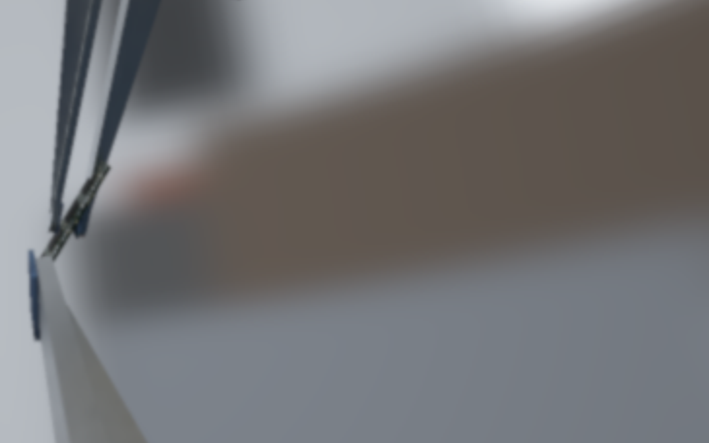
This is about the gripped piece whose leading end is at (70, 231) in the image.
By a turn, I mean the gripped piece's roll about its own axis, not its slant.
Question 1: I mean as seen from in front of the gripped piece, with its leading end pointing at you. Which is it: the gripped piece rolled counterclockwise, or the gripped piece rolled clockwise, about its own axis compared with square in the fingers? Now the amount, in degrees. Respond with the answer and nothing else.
clockwise, 19.9°
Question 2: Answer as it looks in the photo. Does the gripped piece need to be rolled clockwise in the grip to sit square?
no
